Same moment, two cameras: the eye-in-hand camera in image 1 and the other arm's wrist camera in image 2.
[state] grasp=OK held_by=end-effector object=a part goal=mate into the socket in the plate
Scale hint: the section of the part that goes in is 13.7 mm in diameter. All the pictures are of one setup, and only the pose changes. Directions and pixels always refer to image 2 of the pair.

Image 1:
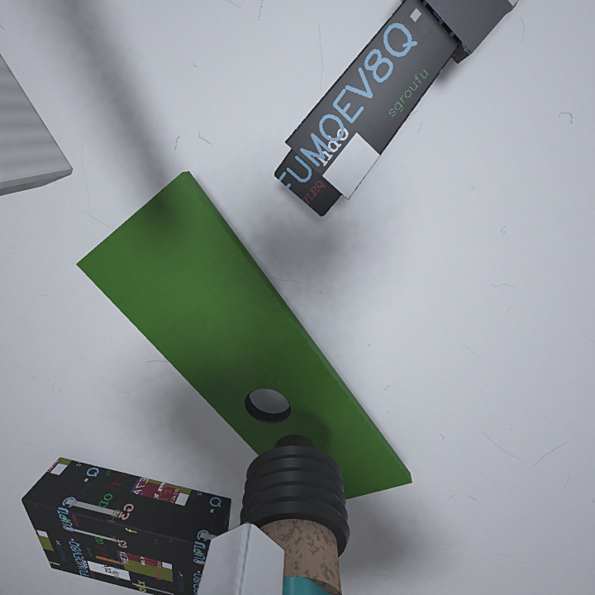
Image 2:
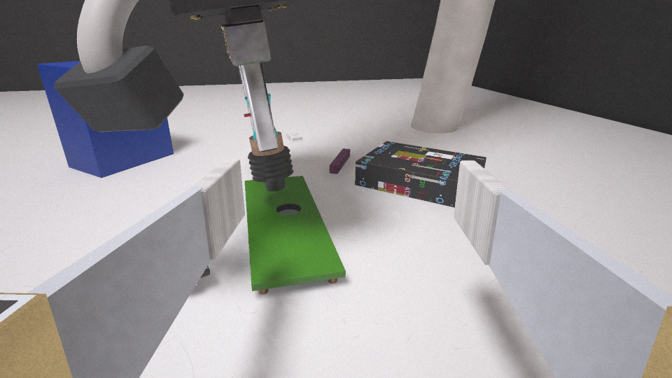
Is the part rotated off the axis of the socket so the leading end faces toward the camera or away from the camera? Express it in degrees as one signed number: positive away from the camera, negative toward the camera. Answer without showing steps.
-3

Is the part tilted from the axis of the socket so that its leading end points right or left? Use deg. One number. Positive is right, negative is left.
+7
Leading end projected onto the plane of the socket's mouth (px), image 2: (276, 203)
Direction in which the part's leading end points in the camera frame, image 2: [0.12, 0.92, 0.37]

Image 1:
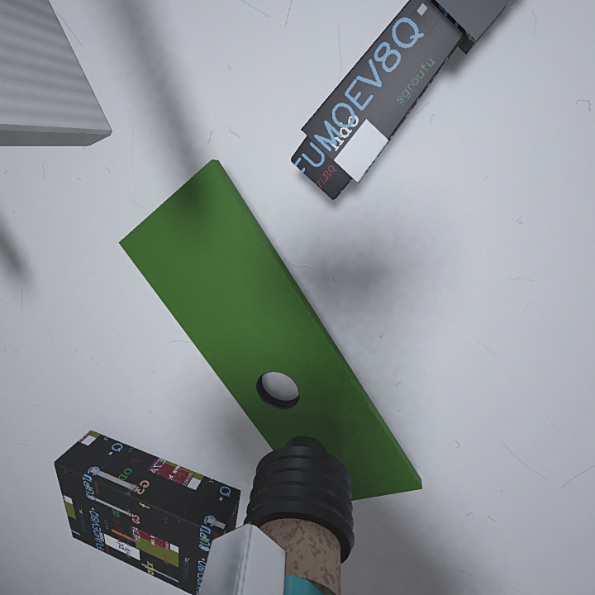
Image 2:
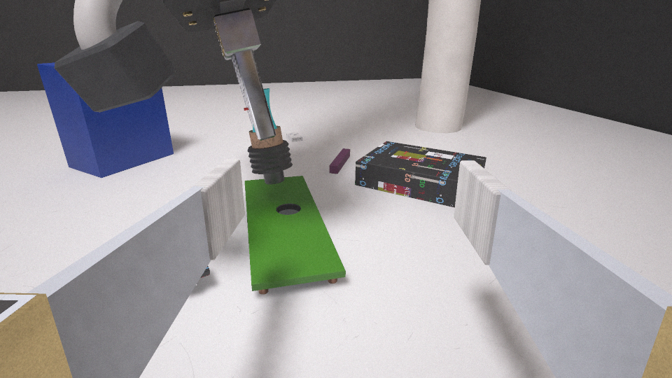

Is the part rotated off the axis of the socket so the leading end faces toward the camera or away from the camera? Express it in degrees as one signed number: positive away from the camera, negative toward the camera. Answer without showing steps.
-7

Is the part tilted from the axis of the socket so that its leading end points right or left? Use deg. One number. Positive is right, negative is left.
+7
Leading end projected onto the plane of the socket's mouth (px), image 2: (276, 200)
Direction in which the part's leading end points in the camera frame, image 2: [0.13, 0.94, 0.32]
